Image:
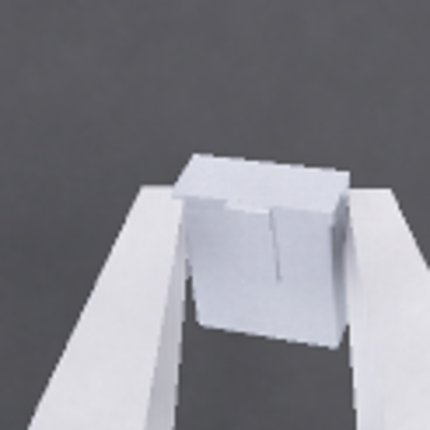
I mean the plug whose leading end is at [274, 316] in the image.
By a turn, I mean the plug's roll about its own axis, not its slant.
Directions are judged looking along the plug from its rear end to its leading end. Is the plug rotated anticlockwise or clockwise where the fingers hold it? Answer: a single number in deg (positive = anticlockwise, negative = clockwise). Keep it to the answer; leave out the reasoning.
-18
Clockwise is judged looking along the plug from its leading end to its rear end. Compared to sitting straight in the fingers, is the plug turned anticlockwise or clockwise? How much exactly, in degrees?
anticlockwise, 18°
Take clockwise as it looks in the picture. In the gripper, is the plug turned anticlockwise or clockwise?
clockwise
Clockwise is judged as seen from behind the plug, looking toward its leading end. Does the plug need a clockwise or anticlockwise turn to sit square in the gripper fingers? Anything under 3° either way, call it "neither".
anticlockwise
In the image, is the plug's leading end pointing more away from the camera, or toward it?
away
